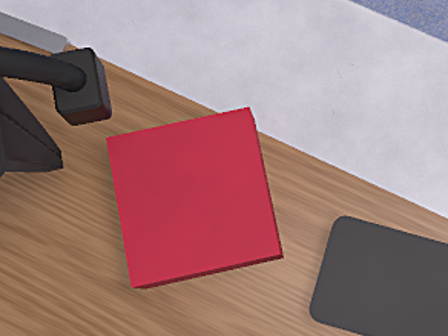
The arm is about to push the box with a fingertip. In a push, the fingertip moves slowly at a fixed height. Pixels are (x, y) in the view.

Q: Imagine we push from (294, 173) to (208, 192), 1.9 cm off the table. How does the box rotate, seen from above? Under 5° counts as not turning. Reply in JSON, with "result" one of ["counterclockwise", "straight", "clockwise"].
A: {"result": "straight"}
